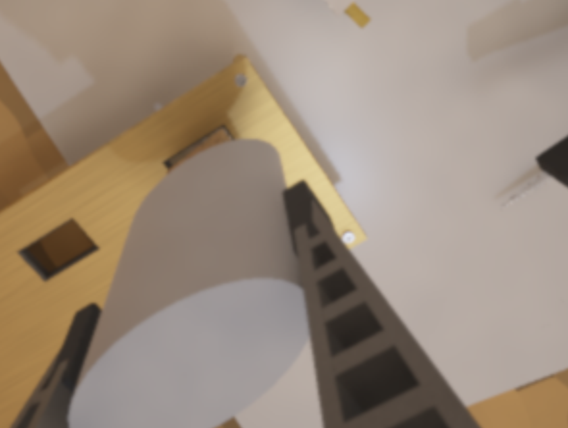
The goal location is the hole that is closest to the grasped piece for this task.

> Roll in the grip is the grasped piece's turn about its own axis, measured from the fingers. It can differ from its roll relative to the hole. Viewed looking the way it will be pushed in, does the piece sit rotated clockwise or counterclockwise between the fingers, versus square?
counterclockwise
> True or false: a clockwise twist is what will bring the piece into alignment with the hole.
True
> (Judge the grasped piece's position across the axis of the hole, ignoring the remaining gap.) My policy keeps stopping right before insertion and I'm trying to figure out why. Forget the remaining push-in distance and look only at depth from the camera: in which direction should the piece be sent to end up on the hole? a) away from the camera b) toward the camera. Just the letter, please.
a
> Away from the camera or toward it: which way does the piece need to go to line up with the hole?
away
